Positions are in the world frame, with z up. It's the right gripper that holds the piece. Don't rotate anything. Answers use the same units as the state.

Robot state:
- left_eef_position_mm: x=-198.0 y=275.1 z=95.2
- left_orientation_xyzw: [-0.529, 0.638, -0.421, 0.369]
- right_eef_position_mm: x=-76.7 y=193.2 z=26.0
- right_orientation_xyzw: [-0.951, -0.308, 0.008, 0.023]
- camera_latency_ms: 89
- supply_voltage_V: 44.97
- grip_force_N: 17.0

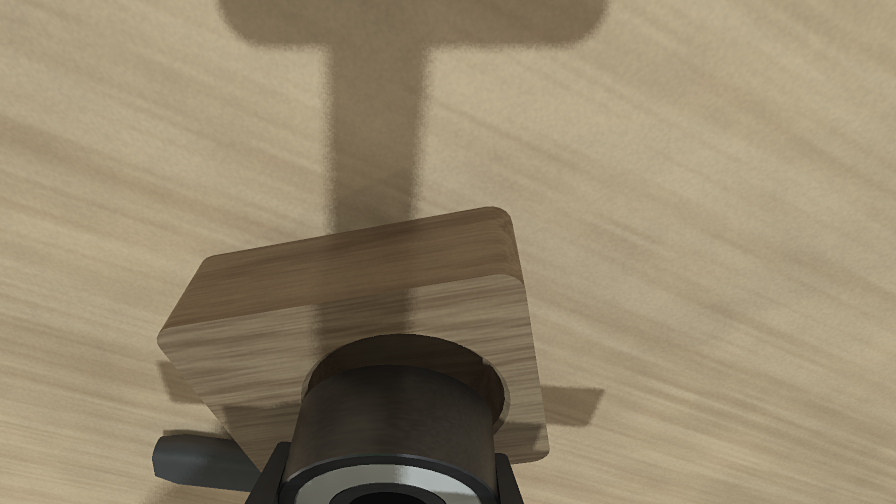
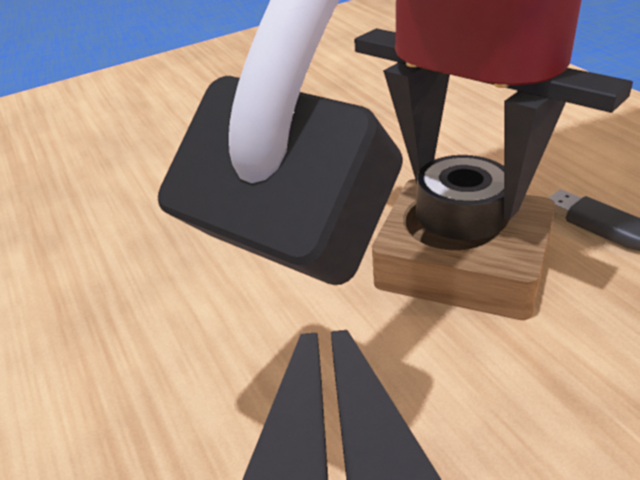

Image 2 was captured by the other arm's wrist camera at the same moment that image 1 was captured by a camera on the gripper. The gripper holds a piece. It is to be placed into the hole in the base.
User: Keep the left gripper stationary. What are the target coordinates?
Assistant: x=-198.0 y=275.1 z=95.2

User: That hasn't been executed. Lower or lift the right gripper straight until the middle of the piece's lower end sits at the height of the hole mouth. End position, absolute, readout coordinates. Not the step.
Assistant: x=-76.7 y=193.2 z=25.0
